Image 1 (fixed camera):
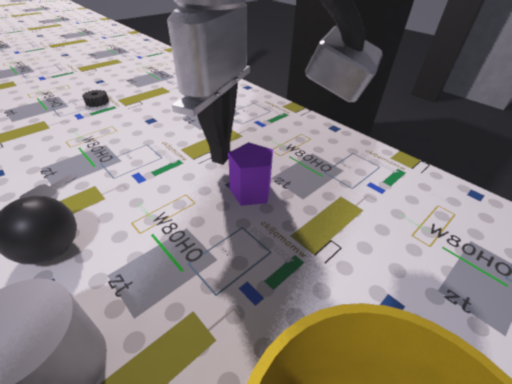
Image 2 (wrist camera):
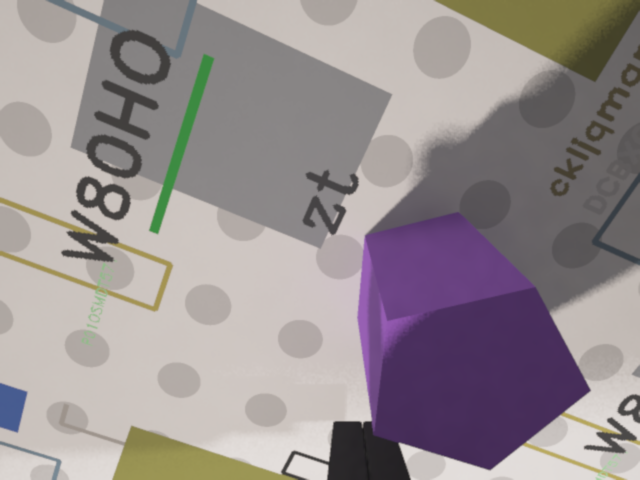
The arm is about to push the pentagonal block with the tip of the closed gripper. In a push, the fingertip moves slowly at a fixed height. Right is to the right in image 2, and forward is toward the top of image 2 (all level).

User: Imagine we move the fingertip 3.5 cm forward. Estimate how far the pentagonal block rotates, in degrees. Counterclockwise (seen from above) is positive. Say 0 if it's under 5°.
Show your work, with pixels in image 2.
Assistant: The push goes from [361, 440] to [367, 327].
In image 2, it goes mostly up.
The center of mass is at [443, 322]. Projected to the push's height, it's at [436, 308].
The push's line passes left of the center of mass.
Pushing up, left of the center of mass, turns it clockwise.
Answer: -18
